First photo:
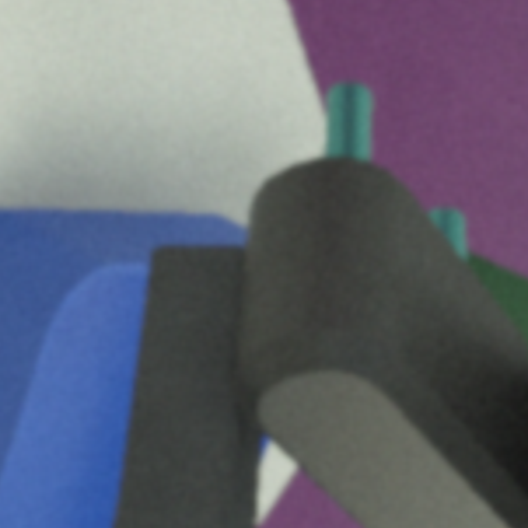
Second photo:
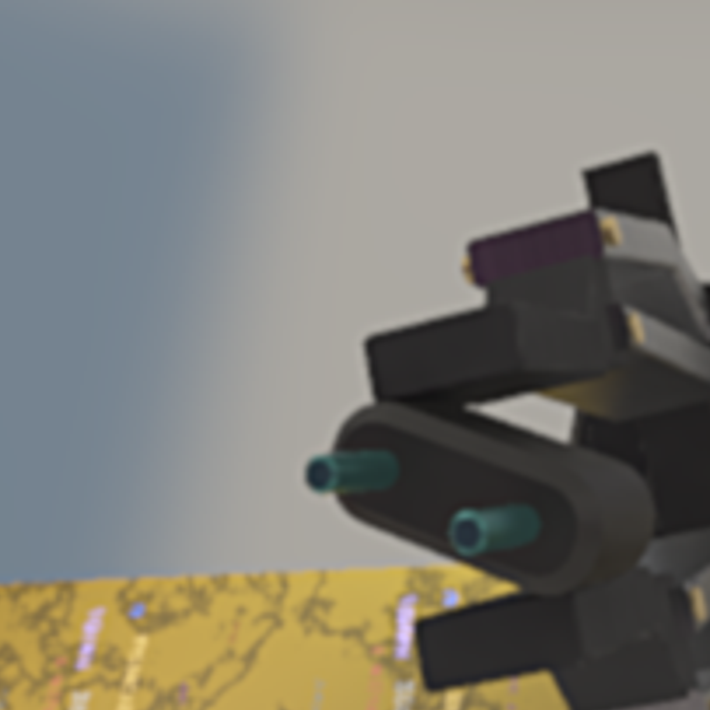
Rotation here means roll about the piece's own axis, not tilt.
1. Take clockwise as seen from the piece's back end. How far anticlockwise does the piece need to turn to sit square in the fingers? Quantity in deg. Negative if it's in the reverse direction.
-30
